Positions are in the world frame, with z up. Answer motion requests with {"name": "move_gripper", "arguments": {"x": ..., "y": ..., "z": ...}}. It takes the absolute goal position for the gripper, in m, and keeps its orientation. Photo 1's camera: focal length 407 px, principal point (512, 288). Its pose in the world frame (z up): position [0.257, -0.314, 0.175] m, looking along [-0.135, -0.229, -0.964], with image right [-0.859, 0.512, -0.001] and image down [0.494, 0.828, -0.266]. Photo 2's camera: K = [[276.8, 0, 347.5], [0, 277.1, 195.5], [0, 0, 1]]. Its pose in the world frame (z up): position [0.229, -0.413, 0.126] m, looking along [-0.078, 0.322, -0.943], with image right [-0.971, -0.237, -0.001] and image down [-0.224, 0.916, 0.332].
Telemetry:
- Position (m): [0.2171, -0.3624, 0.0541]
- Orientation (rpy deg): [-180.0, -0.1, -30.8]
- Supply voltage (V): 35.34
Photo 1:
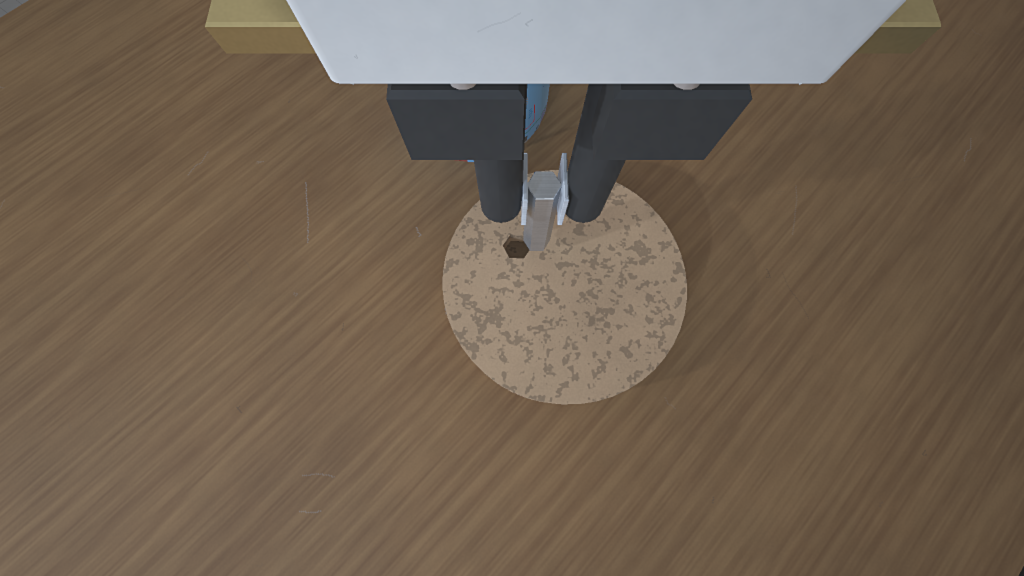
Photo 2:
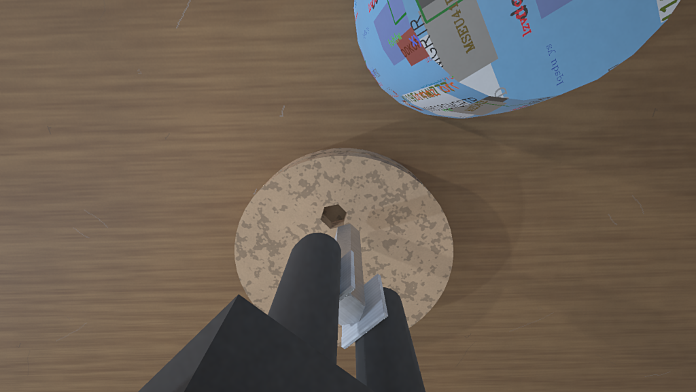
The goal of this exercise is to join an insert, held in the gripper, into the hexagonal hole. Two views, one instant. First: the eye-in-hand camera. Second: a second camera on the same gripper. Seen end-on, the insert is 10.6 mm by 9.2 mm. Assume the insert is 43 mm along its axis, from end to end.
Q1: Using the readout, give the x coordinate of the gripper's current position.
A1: 0.2171 m

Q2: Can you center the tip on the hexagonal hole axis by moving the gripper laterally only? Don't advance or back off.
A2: {"name": "move_gripper", "arguments": {"x": 0.2237, "y": -0.3662, "z": 0.0541}}
